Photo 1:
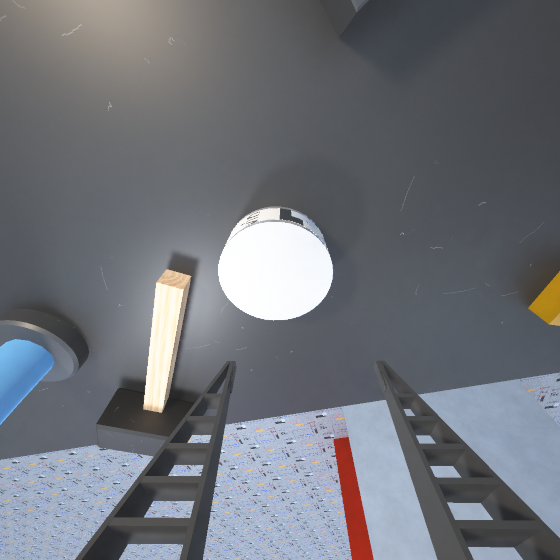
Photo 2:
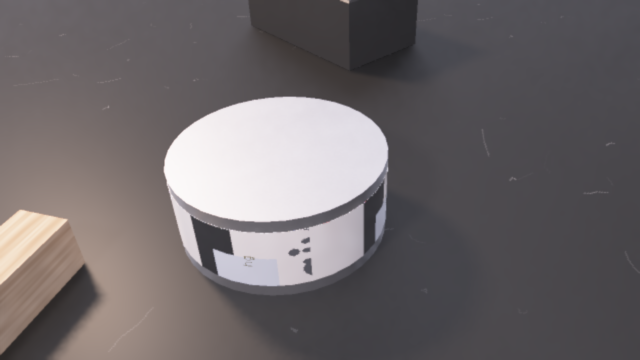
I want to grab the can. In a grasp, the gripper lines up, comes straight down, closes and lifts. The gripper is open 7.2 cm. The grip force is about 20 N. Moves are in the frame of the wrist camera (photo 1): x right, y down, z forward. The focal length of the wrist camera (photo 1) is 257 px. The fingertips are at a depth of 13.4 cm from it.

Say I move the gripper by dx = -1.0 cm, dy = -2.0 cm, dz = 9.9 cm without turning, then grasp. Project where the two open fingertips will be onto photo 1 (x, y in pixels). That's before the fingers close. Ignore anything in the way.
[244, 307] and [323, 306]

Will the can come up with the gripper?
No.
